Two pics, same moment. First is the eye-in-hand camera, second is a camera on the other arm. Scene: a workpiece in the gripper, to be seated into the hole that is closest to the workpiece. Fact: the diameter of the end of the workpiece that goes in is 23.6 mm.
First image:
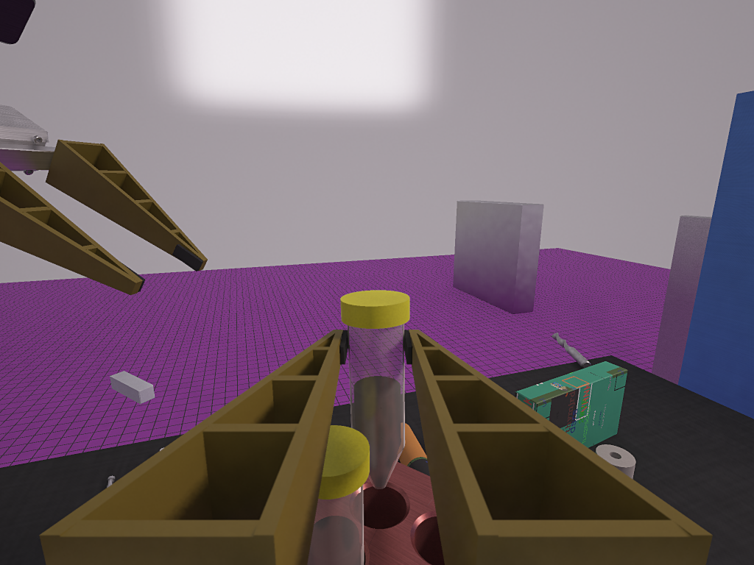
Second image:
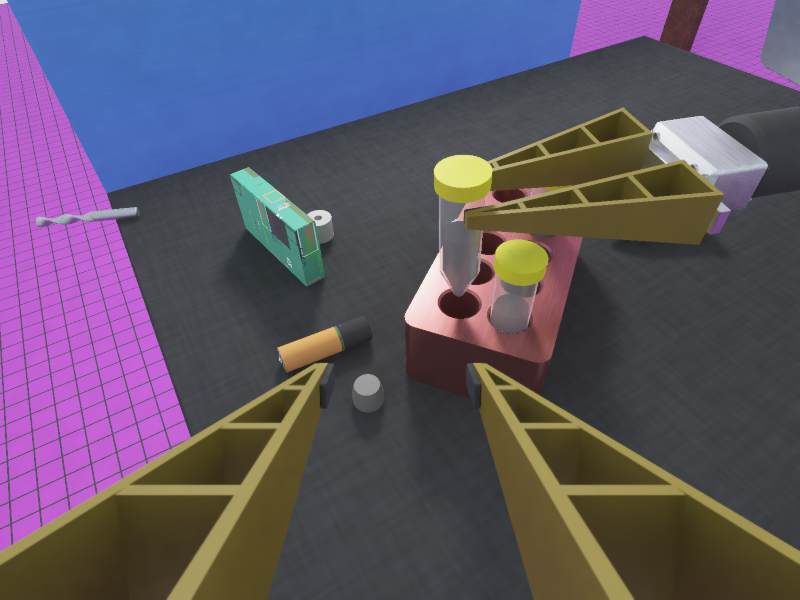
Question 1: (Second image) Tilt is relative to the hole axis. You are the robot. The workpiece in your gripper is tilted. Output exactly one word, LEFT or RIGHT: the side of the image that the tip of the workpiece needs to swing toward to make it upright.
LEFT
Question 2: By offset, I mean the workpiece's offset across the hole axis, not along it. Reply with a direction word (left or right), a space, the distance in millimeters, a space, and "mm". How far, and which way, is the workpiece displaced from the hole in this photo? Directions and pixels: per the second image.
left 1.1 mm
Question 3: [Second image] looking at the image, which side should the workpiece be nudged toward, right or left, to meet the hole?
right
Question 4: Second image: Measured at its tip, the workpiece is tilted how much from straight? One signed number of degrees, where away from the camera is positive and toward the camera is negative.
+2°
